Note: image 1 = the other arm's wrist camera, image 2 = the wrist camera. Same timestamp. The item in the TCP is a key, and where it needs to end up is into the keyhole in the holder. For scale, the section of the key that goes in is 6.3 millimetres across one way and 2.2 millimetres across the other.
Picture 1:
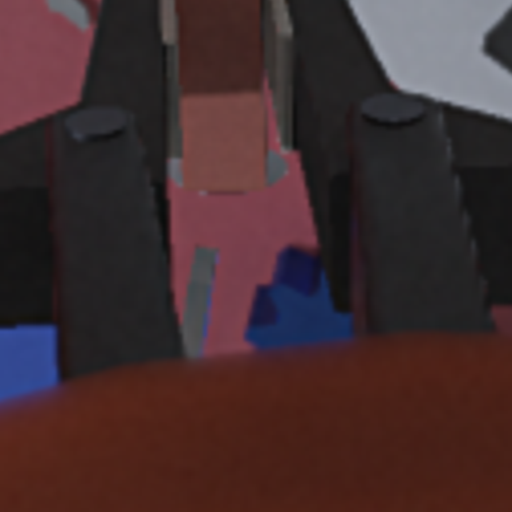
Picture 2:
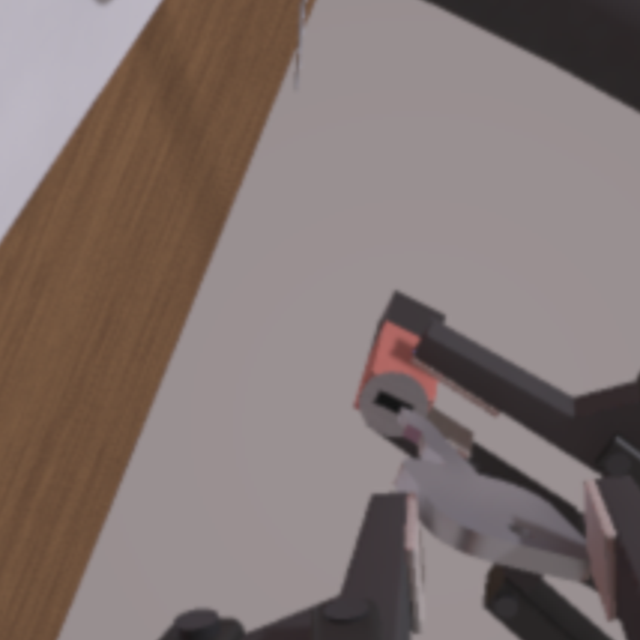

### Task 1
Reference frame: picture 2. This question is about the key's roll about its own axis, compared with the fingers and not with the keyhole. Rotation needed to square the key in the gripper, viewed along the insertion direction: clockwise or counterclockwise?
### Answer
Counterclockwise

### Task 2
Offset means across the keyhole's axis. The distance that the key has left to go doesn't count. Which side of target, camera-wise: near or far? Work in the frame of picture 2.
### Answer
Near.

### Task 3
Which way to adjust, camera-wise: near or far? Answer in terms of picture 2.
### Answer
Far.

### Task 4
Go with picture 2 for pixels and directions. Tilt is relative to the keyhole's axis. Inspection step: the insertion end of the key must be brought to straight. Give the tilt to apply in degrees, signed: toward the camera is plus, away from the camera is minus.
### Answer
4°

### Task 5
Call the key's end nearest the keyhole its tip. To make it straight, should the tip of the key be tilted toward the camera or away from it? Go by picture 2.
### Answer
The tip should be tilted 4° toward the camera.

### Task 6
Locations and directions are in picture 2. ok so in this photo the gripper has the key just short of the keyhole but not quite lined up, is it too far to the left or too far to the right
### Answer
too far to the right

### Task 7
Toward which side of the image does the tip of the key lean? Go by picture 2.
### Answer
Left

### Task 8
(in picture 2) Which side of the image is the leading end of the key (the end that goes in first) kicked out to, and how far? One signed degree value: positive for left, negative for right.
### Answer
21°

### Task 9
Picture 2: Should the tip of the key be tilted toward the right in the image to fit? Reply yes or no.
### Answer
yes
